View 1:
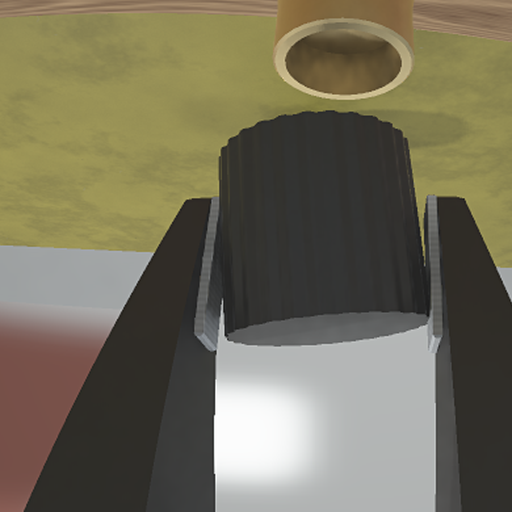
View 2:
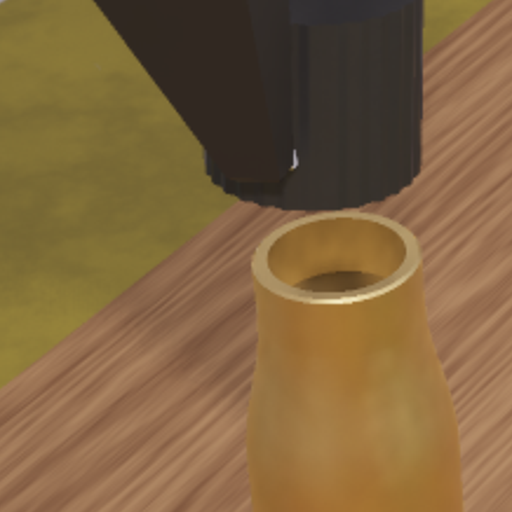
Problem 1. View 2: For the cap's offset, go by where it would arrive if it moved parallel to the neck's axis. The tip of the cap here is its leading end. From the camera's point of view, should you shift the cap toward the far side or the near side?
The far side

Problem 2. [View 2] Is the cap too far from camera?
No

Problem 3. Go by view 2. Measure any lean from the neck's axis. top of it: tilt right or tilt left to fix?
left

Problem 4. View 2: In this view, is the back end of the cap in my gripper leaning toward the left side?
No

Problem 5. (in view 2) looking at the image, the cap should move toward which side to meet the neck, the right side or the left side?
the right side

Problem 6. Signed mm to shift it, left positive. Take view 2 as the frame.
-2.3 mm

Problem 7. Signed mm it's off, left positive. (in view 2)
2.3 mm

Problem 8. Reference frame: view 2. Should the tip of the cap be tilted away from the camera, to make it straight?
Yes

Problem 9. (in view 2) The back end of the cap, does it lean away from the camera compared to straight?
Yes
